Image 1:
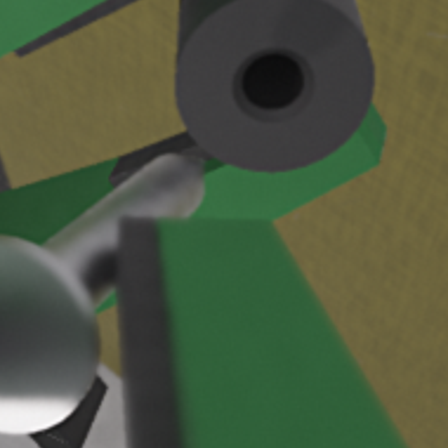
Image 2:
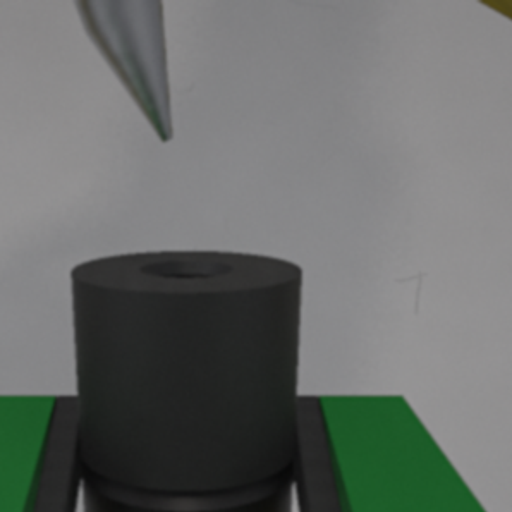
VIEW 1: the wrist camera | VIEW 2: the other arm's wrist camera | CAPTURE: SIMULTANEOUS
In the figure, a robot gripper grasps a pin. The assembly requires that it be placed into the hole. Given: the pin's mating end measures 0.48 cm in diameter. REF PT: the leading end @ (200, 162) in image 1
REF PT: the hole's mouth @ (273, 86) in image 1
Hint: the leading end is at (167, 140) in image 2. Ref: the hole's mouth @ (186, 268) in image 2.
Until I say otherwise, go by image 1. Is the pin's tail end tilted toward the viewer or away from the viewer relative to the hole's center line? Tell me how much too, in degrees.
15° toward
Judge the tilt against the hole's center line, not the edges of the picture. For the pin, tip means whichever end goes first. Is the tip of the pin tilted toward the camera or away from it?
away
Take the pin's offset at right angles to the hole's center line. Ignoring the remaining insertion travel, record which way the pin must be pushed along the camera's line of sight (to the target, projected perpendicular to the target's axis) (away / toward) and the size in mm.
Toward, 2.0 mm
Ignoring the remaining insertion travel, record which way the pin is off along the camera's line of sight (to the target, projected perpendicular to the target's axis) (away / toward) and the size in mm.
Away, 2.0 mm
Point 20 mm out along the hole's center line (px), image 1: (286, 204)
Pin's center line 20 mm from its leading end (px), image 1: (115, 236)
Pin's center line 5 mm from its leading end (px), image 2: (138, 58)
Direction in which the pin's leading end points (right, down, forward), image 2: [0.34, 0.84, 0.43]
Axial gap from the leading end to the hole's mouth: 9.2 mm
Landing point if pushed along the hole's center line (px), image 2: (169, 286)
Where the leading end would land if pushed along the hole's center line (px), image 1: (200, 112)
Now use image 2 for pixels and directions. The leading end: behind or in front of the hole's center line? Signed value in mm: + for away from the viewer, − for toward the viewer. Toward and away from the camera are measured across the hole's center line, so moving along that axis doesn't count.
-6.5
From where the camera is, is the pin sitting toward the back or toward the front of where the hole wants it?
front
